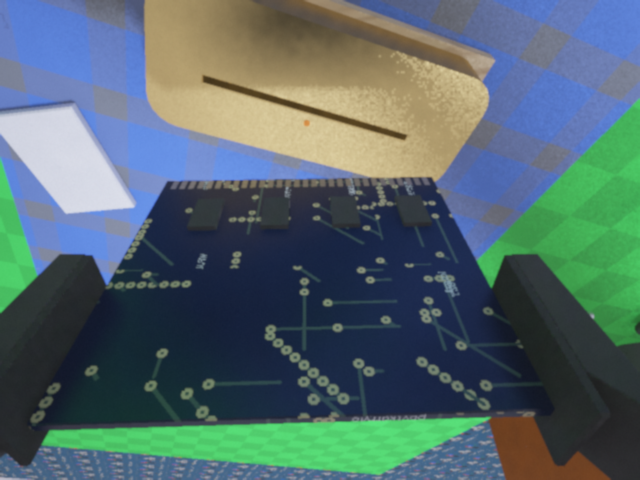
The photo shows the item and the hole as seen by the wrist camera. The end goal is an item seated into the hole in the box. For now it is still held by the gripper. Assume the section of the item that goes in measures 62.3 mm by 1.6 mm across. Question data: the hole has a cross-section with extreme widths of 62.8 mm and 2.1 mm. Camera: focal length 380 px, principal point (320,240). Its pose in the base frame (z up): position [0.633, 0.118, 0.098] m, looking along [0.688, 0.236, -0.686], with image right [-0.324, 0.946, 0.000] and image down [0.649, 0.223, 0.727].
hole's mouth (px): (310,110)
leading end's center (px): (300,181)
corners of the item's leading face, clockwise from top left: (172,180), (427,176), (426,182), (173,186)
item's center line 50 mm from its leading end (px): (296,366)
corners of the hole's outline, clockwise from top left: (205,76), (406,135), (403,140), (204,83)
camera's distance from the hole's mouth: 11.9 cm
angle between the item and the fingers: 1.8 degrees
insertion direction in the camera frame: [0.00, -0.73, 0.69]
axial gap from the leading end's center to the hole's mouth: 33 mm
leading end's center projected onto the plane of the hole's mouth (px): (304,111)
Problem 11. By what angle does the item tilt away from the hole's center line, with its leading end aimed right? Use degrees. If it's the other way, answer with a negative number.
-1.1
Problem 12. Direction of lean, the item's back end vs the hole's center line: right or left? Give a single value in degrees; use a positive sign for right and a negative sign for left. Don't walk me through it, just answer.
1.1
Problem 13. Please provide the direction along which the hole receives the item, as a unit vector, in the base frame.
[0.00, 0.00, -1.00]
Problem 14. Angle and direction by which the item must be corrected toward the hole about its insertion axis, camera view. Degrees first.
17.4° clockwise
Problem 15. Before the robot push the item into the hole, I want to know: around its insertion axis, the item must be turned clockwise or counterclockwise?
Clockwise
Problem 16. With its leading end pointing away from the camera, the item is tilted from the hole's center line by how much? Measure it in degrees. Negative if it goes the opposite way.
8.5
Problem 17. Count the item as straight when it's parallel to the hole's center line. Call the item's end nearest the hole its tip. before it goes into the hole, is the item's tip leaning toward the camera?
no
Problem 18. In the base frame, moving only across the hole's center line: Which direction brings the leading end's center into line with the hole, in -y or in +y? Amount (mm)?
+y, 2 mm
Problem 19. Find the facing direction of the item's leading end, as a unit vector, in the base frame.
[0.15, 0.02, -0.99]
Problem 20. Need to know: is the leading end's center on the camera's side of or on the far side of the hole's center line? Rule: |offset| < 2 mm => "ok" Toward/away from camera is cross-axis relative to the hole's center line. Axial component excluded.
ok
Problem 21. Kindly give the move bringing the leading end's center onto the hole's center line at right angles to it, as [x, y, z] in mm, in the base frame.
[-0.9, 1.6, 0.0]
